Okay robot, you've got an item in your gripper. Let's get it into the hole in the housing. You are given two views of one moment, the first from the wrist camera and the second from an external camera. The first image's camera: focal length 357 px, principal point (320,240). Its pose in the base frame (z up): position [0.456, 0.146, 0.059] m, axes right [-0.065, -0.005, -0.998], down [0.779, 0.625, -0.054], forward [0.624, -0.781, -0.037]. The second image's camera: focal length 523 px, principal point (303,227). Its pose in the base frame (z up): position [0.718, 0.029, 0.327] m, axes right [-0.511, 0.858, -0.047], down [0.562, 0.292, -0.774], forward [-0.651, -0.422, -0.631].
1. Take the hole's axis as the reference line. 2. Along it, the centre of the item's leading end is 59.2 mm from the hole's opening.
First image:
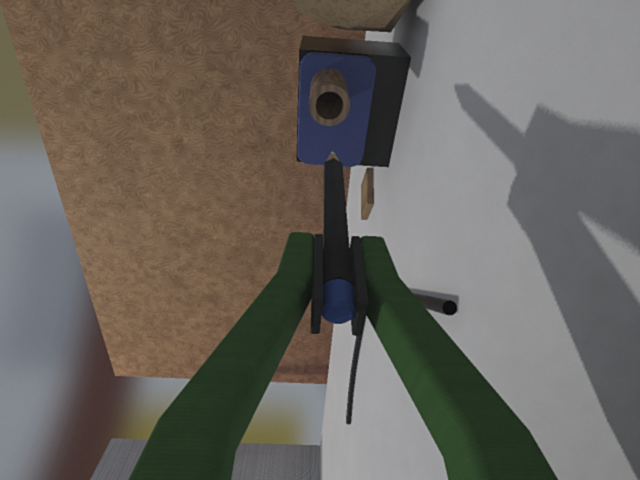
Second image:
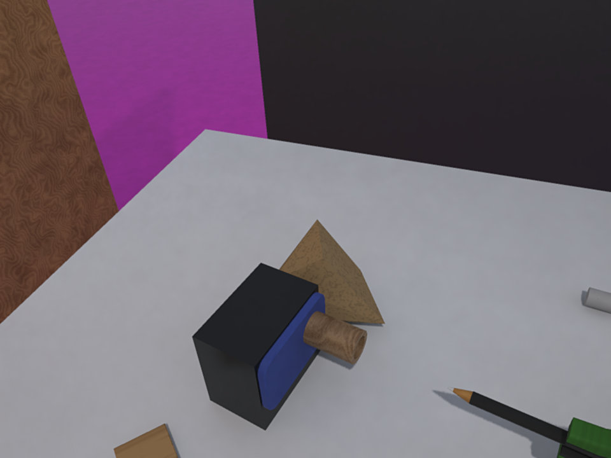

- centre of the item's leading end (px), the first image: (332,152)
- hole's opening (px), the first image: (329,105)
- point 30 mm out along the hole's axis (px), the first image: (330,125)
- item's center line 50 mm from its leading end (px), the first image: (334,217)
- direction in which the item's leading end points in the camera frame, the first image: [0.01, -0.63, 0.78]
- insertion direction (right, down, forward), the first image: [0.01, -0.62, 0.78]
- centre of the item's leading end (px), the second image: (447,387)
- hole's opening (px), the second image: (359,347)
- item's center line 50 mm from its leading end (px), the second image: (534,424)
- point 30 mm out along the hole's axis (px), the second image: (402,366)
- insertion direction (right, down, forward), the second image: [-0.86, -0.29, 0.42]
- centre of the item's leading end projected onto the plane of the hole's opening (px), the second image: (358,349)
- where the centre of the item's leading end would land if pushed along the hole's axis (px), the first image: (330,107)
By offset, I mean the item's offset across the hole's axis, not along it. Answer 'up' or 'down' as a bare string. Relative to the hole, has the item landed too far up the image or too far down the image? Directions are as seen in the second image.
down
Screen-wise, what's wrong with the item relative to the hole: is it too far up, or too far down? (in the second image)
It's too far down on the screen.
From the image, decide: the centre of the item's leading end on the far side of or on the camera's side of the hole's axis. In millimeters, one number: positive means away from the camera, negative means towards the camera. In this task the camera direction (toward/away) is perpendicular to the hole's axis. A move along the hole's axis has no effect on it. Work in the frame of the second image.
-0.1
